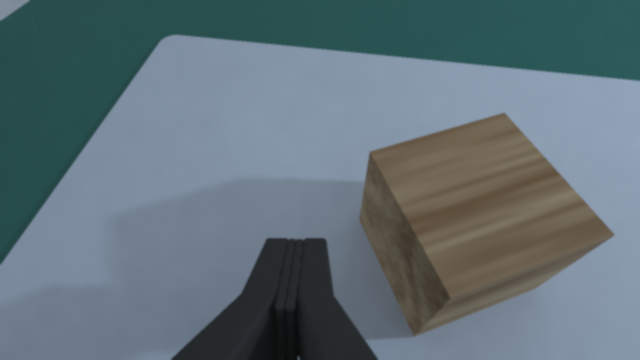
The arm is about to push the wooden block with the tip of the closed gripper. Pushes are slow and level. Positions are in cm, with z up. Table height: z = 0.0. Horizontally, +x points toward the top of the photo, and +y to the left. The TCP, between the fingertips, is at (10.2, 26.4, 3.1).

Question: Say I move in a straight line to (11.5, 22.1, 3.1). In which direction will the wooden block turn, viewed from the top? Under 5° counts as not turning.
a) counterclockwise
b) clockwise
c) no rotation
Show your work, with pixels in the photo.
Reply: The push goes from (296, 266) to (424, 230).
In the photo, it goes mostly right.
The center of mass is at (458, 225). Projected to the push's height, it's at (464, 217).
The push's line passes through the center of mass.
Pushing right, through the center of mass, slides it with almost no turn.
Answer: c
